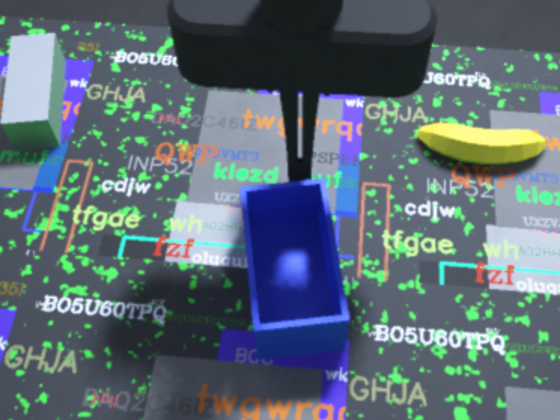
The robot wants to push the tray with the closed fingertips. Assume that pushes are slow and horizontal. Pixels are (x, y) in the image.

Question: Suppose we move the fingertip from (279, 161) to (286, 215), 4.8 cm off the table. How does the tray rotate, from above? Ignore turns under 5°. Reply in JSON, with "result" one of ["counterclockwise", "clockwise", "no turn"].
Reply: {"result": "no turn"}
